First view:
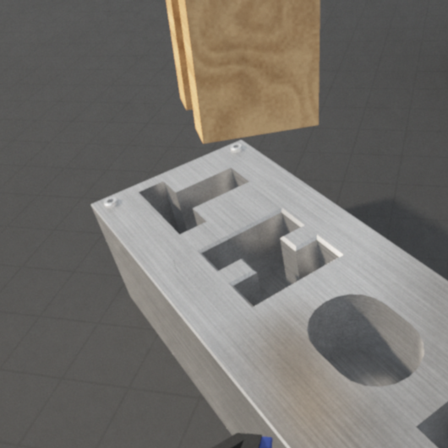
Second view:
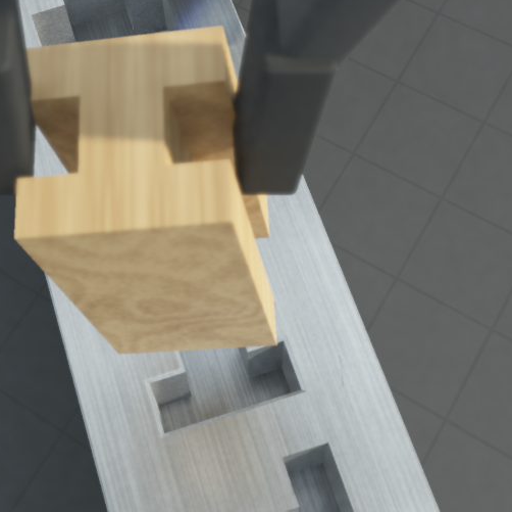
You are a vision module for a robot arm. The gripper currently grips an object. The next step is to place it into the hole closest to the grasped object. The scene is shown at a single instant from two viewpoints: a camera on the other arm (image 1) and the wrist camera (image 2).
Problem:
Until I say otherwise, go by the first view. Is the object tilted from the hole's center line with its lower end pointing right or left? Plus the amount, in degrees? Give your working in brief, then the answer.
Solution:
Lower end at (246, 110)
20 mm back along its center line: (239, 22)
If it were straight, that would be at (231, 24)
The difference has a component of 9.0 px right
At about 4.69 px/mm, that's 9.0 / 4.69 = 1.9 mm
Its top leans asin(1.9 / 20) = 5° that way, so its lower end points left
Final answer: 5° left

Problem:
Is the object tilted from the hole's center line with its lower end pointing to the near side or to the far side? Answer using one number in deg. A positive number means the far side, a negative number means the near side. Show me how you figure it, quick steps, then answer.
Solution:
If it were straight, the object would be seen about 64° from end-on
It's seen about 67° from end-on
Its top leans 67 - 64 = 3° to the far side, so its lower end points to the near side
Final answer: -3

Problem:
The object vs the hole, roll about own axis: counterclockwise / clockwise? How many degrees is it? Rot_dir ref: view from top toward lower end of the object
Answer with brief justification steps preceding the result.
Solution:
Across its lower end, its midline runs from (191, 119) to (298, 102)
Matched to the hole, that would run from (196, 125) to (291, 97)
So it's rolled about 16° clockwise
Final answer: 16° clockwise
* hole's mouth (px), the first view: (268, 252)
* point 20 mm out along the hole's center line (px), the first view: (258, 196)
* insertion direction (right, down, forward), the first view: [0.09, 0.75, 0.66]
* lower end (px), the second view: (194, 273)
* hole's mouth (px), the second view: (210, 342)
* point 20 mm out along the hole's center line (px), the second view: (205, 313)
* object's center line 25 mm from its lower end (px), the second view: (168, 221)
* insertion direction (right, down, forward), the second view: [0.11, 0.46, 0.88]
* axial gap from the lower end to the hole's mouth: 44.3 mm
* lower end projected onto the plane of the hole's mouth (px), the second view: (206, 344)
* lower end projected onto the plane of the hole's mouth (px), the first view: (271, 251)

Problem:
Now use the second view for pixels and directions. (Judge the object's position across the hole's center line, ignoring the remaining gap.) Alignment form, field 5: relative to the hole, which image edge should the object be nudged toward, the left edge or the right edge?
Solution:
Right edge
